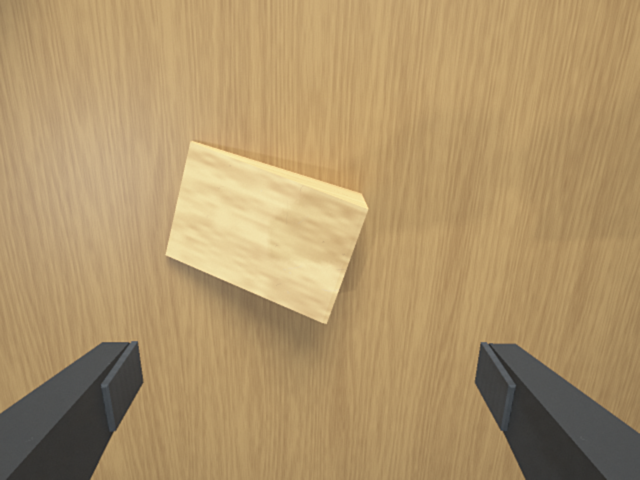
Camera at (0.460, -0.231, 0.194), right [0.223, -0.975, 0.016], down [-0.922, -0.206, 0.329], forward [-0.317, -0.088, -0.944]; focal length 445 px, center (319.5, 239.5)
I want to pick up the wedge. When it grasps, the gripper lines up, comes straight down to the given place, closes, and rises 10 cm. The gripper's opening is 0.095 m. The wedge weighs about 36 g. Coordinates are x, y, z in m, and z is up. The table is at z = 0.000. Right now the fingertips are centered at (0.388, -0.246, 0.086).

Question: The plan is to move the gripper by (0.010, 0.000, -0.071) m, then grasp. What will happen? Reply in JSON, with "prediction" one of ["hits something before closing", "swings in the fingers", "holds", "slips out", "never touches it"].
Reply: {"prediction": "slips out"}

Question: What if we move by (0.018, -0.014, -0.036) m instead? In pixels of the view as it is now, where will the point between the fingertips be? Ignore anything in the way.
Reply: (359, 266)

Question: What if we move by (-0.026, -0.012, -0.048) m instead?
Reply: (325, 351)

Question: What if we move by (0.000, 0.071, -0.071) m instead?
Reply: (146, 232)

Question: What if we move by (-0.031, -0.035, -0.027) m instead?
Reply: (385, 407)

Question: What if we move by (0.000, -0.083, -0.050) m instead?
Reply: (509, 325)

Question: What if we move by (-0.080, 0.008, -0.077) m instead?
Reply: (261, 401)

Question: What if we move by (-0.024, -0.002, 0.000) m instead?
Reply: (298, 428)
